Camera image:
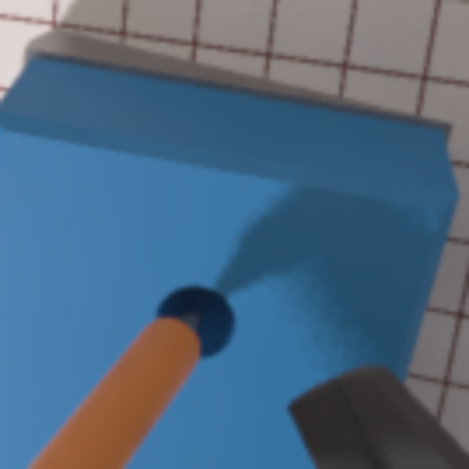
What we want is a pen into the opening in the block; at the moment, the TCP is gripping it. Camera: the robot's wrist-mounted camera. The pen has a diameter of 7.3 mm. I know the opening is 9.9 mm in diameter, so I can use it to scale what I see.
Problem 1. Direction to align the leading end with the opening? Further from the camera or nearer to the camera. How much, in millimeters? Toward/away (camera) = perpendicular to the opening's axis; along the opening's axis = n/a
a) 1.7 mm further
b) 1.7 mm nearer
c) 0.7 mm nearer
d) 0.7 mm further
a
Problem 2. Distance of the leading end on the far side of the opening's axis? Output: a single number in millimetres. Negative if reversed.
-1.7
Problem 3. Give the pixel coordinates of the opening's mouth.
[195, 323]
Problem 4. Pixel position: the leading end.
[193, 316]
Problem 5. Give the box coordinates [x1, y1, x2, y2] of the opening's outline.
[154, 285, 235, 359]
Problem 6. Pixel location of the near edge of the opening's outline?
[202, 286]
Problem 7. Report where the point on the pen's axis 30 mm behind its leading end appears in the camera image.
[114, 419]
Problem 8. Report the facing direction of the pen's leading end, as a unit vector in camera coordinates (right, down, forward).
[0.36, -0.41, 0.84]
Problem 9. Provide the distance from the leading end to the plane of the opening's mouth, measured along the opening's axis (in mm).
1.8 mm
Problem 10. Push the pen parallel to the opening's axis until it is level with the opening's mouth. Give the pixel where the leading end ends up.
[195, 310]
